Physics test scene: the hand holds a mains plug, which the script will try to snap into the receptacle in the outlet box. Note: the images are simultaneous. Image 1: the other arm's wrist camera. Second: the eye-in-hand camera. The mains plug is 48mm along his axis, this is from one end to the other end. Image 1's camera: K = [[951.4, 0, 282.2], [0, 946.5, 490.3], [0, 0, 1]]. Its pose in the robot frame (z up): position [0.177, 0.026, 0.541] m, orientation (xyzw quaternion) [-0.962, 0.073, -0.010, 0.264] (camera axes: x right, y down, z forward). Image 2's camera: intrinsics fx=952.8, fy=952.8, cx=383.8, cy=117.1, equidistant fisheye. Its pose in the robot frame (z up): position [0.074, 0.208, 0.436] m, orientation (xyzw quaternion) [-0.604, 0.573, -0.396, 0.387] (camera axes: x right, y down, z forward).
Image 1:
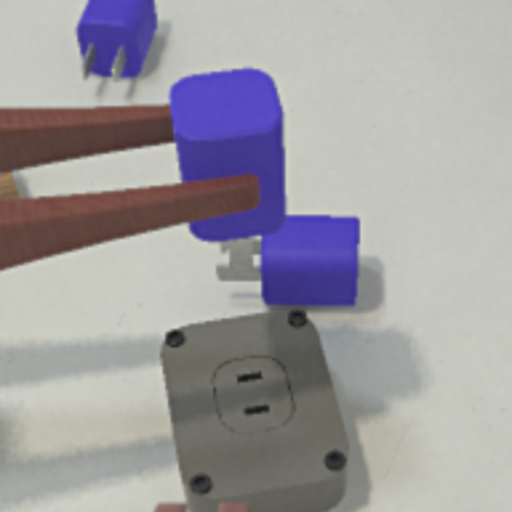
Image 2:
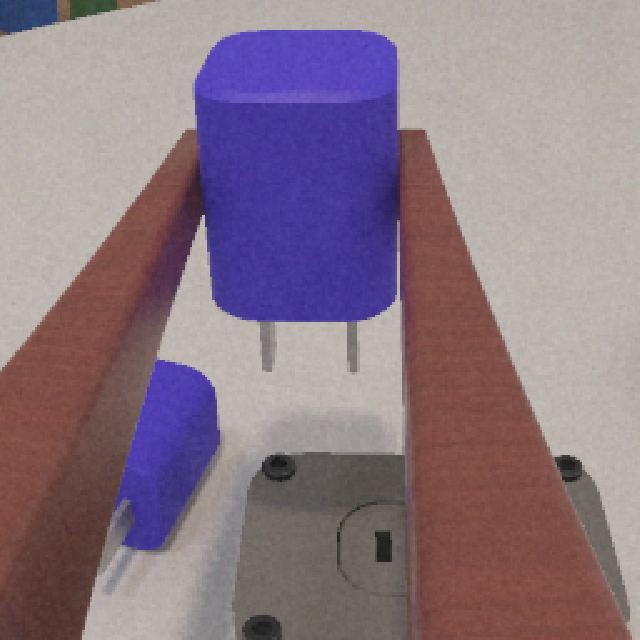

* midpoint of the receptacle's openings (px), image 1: x=253, y=393
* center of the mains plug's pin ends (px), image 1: x=238, y=253
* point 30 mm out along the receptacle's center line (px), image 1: x=248, y=329
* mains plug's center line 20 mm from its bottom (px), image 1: x=233, y=195
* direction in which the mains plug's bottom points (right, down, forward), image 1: [0.03, 0.54, 0.84]
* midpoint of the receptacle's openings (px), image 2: x=420, y=547
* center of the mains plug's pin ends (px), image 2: x=312, y=361
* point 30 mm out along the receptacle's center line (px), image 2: x=431, y=422
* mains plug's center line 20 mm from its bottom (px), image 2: x=306, y=248
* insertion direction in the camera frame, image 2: [-0.04, 0.92, 0.39]
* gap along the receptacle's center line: 4.10 cm
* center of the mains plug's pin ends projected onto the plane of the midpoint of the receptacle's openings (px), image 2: x=314, y=540
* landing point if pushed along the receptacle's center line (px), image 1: x=246, y=346
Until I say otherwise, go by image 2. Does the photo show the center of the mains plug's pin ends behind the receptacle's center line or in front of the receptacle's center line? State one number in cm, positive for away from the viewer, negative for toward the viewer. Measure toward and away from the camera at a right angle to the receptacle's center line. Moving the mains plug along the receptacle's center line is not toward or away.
0.05
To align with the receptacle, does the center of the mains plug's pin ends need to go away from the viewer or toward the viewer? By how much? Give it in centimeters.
toward, 0.05 cm
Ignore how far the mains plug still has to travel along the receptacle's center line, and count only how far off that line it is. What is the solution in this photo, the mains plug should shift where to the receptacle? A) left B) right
B
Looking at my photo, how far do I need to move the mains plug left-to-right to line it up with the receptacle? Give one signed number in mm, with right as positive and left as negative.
+18.7 mm
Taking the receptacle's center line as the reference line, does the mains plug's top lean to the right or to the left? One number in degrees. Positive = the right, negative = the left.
-2
